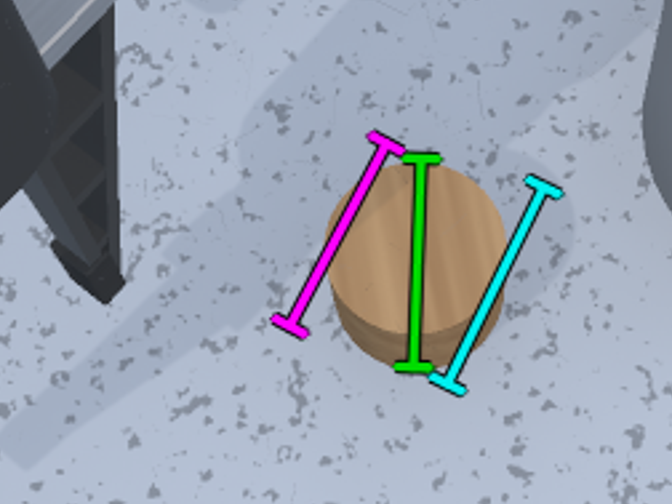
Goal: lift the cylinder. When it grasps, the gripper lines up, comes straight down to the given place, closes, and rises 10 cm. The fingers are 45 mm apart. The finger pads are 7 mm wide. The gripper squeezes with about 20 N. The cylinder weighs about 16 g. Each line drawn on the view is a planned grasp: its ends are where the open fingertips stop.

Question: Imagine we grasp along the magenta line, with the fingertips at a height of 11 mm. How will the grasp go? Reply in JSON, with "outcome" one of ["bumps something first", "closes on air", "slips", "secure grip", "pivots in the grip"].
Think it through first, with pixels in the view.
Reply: Open fingertips: (289, 326) and (386, 143)
Way in: clear.
The fingers overlap it by 15 mm from their tips.
They meet a corner or a slope.
That's too steep for friction to hold.
Answer: {"outcome": "slips"}
